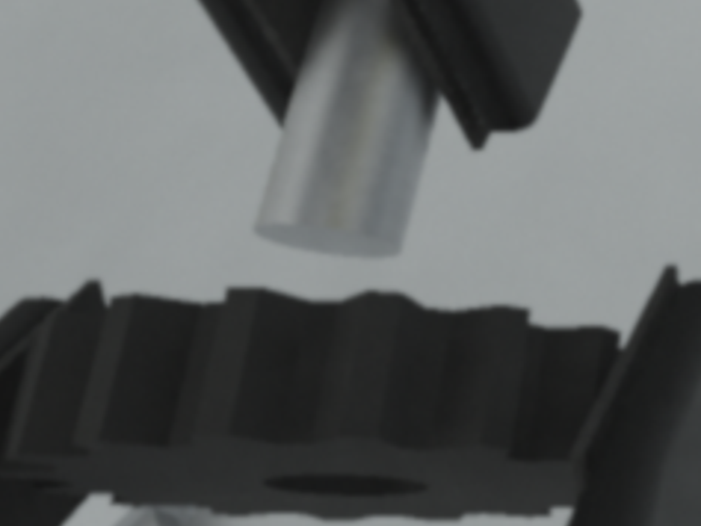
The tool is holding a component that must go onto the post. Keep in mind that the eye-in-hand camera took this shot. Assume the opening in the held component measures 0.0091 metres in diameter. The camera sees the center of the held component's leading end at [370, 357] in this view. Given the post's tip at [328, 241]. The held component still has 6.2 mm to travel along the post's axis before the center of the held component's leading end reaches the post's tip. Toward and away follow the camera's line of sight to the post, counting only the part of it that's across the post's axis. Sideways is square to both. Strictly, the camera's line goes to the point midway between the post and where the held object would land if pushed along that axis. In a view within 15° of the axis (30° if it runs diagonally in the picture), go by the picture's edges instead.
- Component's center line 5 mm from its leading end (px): [355, 441]
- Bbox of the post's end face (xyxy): [252, 223, 401, 257]
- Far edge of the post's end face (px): [325, 254]
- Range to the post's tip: 11.7 cm
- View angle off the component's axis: 79°
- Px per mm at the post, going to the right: 17.8
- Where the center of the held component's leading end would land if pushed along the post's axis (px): [397, 257]
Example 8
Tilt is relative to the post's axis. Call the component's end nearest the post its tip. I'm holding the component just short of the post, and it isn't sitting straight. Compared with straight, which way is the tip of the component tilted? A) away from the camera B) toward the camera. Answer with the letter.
A
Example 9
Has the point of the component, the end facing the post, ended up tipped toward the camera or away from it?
Away from it
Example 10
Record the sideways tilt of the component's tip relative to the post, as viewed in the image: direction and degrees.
Left, 4°
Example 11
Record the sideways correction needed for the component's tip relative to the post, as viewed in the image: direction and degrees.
Right, 4°
